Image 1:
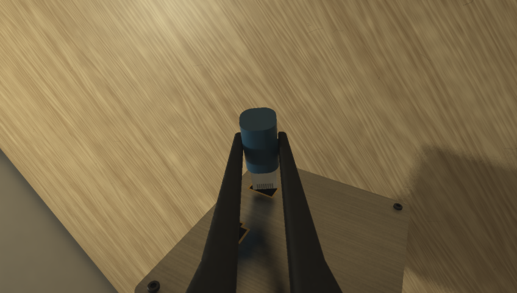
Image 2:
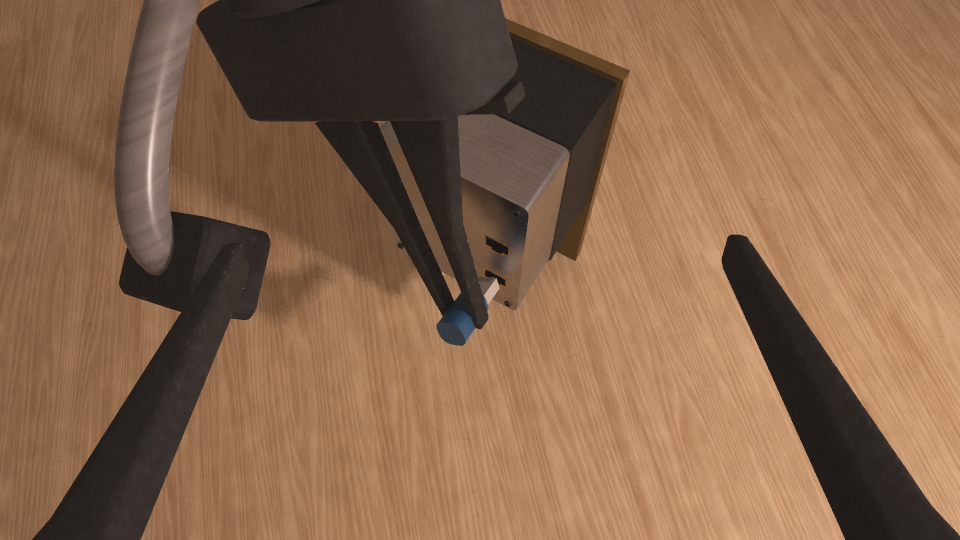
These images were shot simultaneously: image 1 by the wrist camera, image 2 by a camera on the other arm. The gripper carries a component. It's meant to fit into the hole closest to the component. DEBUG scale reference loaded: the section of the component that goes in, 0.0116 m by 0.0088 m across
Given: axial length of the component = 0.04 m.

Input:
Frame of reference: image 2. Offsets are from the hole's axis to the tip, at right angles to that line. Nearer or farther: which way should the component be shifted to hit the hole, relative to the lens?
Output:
Farther
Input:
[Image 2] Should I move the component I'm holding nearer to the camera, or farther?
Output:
I should move it farther.
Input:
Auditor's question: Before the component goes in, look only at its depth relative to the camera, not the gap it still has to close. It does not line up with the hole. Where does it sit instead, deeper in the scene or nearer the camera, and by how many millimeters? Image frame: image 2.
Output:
Nearer the camera, 1.4 mm
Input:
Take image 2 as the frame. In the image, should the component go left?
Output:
No
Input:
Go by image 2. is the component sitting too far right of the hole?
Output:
no
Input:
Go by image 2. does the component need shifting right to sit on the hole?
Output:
yes
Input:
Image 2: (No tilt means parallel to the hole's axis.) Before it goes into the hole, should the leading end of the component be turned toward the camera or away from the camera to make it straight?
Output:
toward
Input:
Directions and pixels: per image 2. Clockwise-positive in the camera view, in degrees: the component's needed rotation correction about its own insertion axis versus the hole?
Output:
27°
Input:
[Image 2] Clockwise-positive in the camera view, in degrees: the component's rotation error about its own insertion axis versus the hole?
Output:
-27°
